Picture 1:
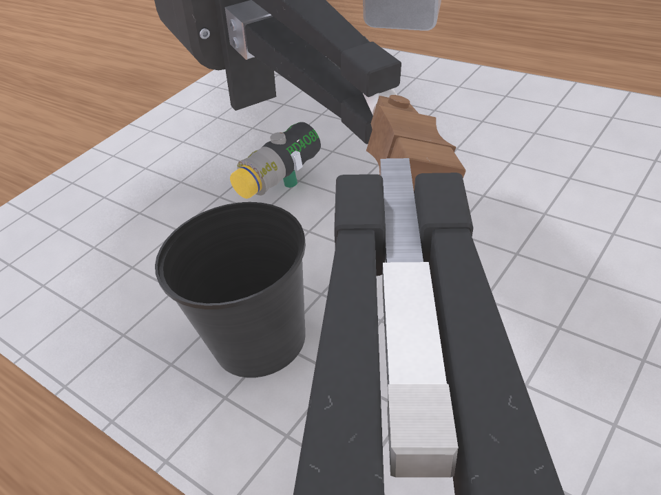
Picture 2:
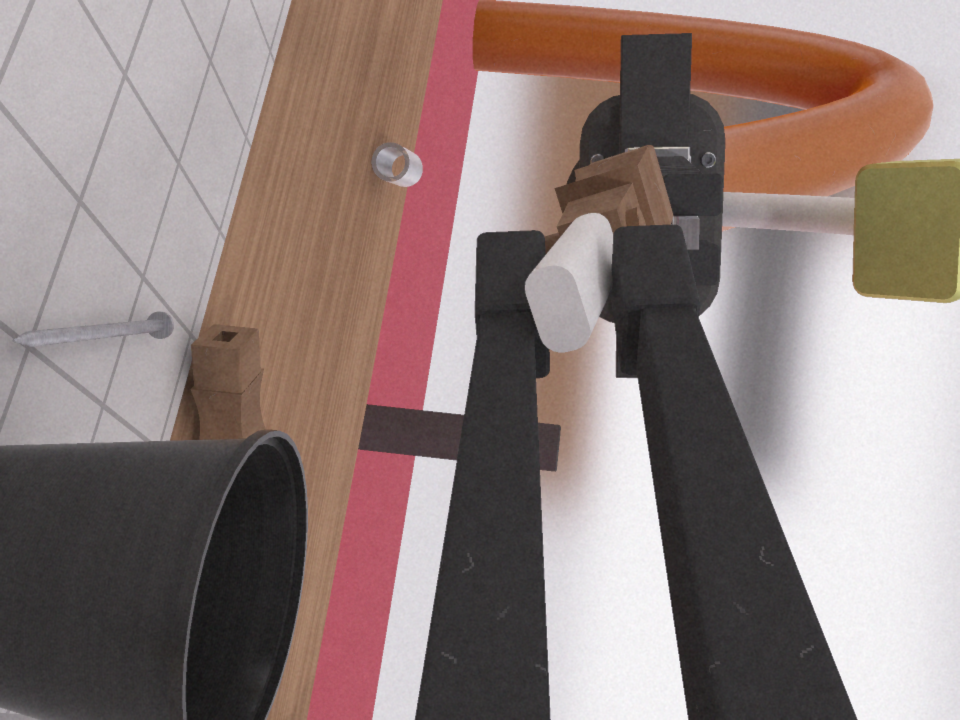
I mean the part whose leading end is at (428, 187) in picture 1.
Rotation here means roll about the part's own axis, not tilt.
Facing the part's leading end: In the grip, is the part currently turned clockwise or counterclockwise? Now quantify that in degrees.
clockwise, 17°
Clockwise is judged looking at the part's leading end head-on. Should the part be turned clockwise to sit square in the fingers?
no
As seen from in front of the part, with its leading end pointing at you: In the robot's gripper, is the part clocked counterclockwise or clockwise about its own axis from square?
clockwise
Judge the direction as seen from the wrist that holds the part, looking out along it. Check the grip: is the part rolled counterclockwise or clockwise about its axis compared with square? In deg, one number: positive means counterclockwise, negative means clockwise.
17
